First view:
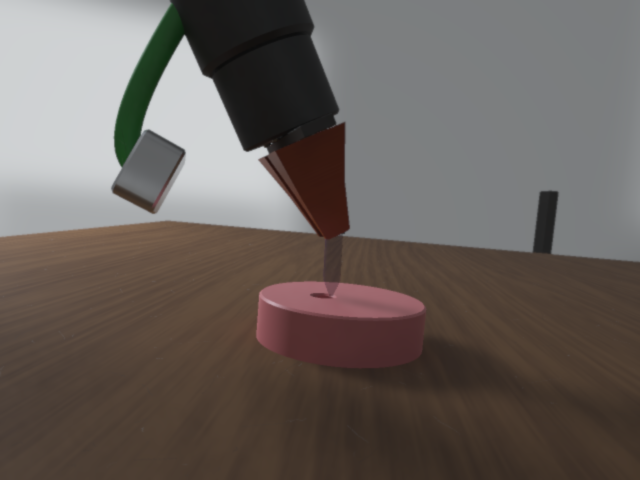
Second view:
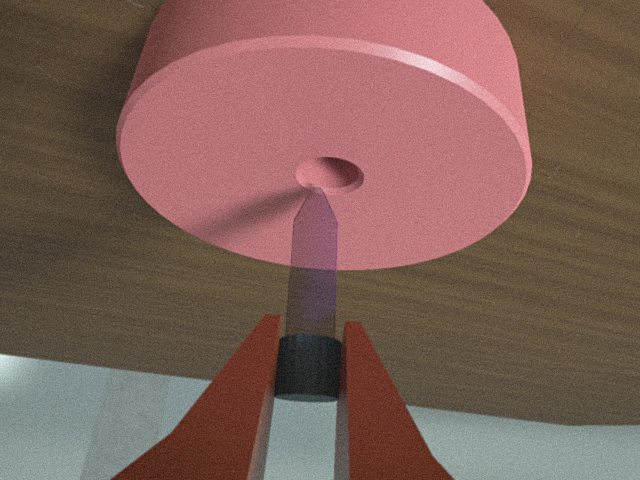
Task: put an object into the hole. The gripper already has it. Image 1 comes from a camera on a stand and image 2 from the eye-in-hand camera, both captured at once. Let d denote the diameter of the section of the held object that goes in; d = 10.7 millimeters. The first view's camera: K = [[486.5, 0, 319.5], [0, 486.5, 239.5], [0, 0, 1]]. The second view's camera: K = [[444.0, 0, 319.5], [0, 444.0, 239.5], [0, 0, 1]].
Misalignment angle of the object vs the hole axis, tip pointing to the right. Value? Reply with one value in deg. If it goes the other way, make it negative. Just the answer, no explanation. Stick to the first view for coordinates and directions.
2
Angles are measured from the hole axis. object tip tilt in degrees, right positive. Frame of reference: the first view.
2
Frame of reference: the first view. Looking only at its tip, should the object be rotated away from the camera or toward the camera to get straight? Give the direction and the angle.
Away from the camera, 2°
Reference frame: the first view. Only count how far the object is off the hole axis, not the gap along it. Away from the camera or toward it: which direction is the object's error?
Toward the camera.
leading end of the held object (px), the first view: (331, 295)
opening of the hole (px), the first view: (323, 295)
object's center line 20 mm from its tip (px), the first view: (332, 263)
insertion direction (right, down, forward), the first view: [-0.08, 0.99, 0.09]
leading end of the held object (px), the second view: (317, 189)
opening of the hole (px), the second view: (329, 177)
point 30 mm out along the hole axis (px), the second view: (320, 295)
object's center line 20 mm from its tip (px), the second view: (313, 262)
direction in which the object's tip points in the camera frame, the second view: [0.04, -0.90, 0.44]
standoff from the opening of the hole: 1.1 mm
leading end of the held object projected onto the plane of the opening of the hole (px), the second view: (317, 185)
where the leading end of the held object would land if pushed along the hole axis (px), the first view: (330, 296)
